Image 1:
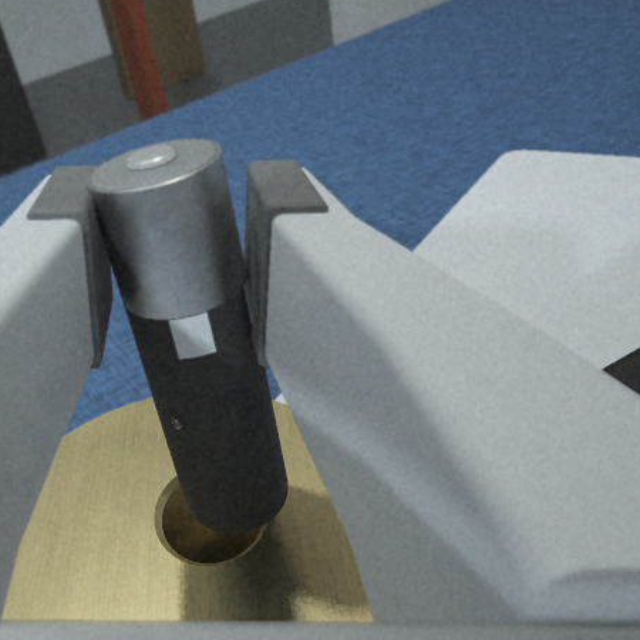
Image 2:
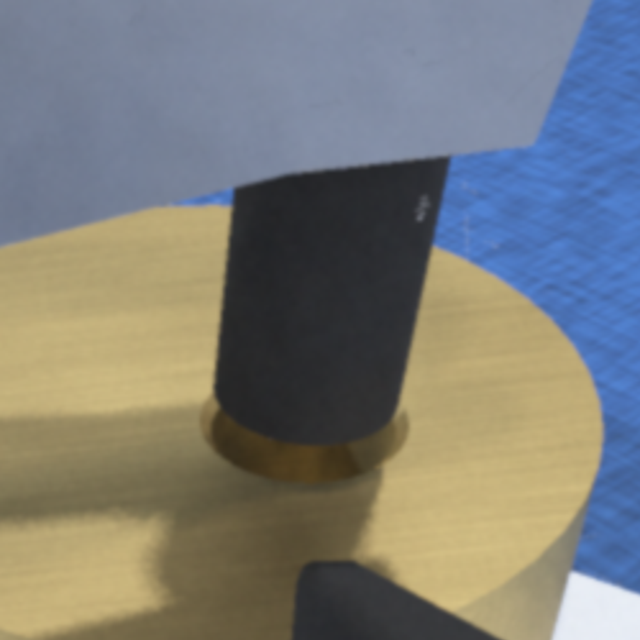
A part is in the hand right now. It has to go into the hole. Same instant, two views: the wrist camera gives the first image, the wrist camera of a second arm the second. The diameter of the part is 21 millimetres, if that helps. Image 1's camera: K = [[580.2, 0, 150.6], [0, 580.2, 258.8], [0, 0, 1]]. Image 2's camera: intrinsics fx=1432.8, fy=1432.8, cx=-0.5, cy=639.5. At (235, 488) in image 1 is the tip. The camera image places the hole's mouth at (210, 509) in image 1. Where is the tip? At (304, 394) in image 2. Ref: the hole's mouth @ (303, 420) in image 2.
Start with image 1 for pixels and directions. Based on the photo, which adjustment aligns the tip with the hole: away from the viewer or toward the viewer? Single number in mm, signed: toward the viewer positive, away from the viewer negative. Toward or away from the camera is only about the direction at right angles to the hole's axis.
-3.5
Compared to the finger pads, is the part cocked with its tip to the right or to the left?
Right
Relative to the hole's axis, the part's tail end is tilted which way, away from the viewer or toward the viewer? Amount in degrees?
Away, 3°
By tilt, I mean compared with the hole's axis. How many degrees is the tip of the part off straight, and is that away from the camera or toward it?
3°, toward the camera
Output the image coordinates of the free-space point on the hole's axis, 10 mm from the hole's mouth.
(201, 479)
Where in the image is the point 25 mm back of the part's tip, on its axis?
(211, 393)
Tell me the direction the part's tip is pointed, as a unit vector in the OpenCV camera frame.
[0.24, 0.87, 0.43]
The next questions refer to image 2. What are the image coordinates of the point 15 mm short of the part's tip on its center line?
(323, 275)
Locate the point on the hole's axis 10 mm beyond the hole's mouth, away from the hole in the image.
(309, 349)
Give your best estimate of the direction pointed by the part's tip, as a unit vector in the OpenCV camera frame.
[0.01, 0.73, 0.69]
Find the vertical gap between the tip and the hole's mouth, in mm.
8.6 mm
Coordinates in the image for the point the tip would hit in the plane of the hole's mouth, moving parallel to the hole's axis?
(299, 455)
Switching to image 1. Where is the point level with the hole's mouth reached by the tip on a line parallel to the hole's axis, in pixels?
(242, 515)
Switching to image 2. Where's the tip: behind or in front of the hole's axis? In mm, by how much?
In front, 7.1 mm
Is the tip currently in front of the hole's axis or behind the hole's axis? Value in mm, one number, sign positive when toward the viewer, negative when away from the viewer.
+7.1
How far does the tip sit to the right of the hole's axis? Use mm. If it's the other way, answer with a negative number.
-0.1
